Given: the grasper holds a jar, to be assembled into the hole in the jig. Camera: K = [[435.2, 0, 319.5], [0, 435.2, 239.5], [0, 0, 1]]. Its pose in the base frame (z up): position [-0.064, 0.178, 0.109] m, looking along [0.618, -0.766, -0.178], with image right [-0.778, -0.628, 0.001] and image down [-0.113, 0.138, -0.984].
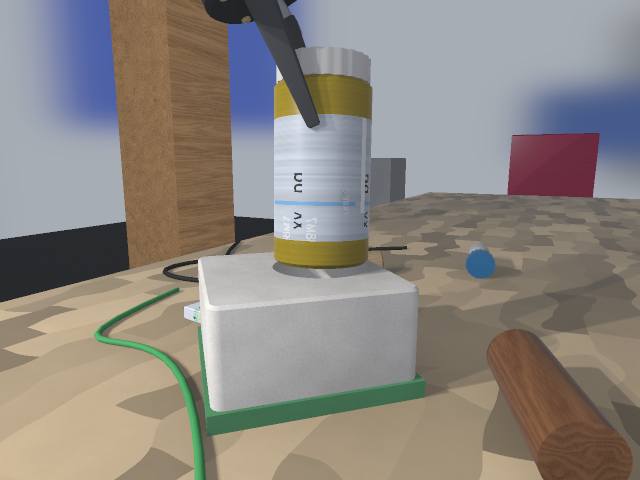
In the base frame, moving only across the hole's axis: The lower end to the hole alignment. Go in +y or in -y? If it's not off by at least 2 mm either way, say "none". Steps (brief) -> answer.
Move right ≈ 0.0 mm, along [-0.78, -0.63, 0.00]
Move away from the camera ≈ 0.4 mm, along [0.63, -0.78, 0.00]
y: 0.0 × -0.63 + 0.4 × -0.78 = -0.3 mm
So: none
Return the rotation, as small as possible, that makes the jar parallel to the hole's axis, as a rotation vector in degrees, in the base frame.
[-3, -2, 0]
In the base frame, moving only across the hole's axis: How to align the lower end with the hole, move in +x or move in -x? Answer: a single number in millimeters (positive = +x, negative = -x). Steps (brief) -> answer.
Move right ≈ 0.0 mm, along [-0.78, -0.63, 0.00]
Move away from the camera ≈ 0.4 mm, along [0.63, -0.78, 0.00]
x: 0.0 × -0.78 + 0.4 × 0.63 = 0.3 mm
So: 0.3
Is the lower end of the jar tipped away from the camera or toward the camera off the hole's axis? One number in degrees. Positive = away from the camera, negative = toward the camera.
-3
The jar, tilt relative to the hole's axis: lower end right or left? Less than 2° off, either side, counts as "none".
none
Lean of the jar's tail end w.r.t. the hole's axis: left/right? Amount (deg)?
right, 1°
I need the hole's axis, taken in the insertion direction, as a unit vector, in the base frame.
[0.00, 0.00, -1.00]
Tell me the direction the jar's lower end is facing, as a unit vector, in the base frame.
[-0.03, 0.05, -1.00]
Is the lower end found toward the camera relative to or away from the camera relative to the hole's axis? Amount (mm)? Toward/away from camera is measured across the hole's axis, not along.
Hard to tell from this view: somewhere between 2.0 mm toward and 8.0 mm away. A closer look or another angle would help.
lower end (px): (321, 260)
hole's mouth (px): (321, 265)
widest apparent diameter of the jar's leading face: 86 px
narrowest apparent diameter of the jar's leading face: 15 px
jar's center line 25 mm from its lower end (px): (321, 214)
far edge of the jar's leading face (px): (321, 254)
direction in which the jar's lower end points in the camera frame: [-0.01, 0.99, 0.12]
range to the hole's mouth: 23.7 cm
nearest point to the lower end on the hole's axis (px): (321, 260)
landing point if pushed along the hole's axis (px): (321, 265)
